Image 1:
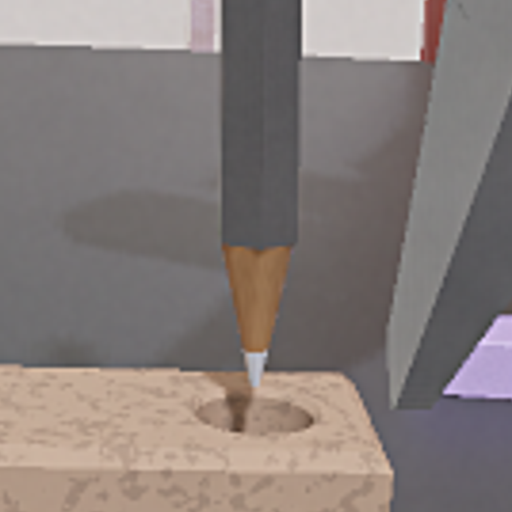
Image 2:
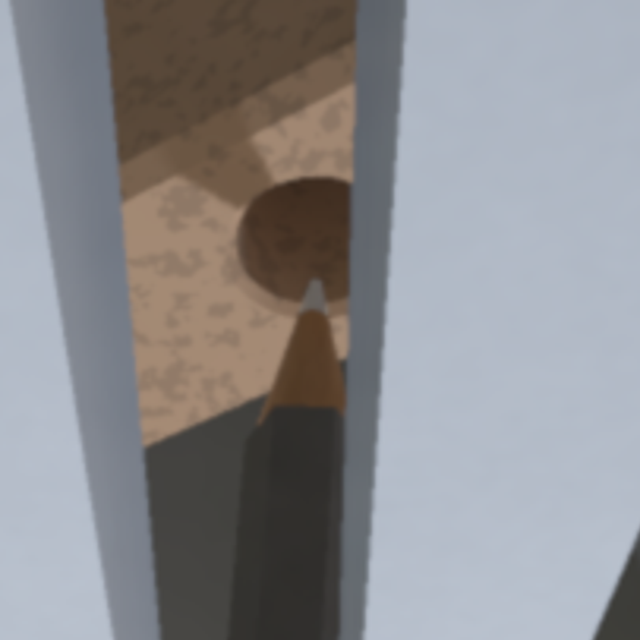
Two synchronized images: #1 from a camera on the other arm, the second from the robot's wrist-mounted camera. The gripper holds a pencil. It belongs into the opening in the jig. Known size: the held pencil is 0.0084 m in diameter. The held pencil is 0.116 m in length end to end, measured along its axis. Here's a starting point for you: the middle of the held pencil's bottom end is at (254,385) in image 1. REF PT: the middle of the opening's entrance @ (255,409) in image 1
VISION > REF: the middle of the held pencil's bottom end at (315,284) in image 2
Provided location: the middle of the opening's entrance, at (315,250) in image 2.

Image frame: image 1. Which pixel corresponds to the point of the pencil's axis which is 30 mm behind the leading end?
(259,85)
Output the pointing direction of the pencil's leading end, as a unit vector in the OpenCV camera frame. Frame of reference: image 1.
[0.00, 0.96, 0.30]
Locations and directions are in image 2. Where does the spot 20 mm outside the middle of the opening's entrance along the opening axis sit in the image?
(314,462)
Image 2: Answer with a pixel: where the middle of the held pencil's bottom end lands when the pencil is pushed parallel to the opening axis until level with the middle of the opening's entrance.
(315,255)
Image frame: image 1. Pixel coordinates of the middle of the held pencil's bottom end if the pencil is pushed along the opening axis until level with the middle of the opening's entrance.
(253,411)
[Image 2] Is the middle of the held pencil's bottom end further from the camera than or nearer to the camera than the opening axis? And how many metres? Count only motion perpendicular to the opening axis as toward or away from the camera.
further, 0.0005 m
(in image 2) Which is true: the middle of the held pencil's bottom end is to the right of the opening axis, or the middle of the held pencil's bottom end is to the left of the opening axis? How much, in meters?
0.0000 m
